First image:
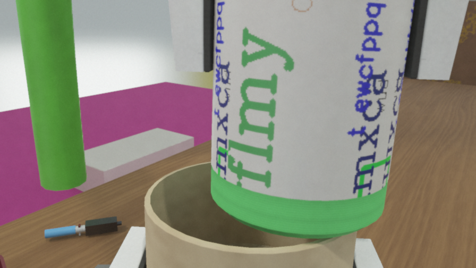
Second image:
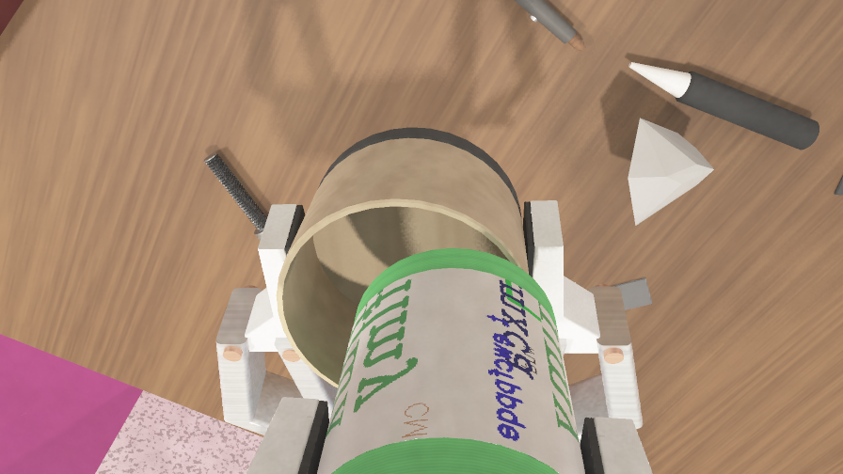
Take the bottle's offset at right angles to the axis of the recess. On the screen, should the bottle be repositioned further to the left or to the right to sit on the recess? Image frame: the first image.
It should be repositioned further to the left.

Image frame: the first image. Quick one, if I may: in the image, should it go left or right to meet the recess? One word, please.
left

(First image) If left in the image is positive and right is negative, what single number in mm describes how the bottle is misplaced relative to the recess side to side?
-10.2 mm

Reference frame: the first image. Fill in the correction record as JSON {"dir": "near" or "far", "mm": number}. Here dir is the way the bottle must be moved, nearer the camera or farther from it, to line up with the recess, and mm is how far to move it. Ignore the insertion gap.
{"dir": "far", "mm": 2.4}
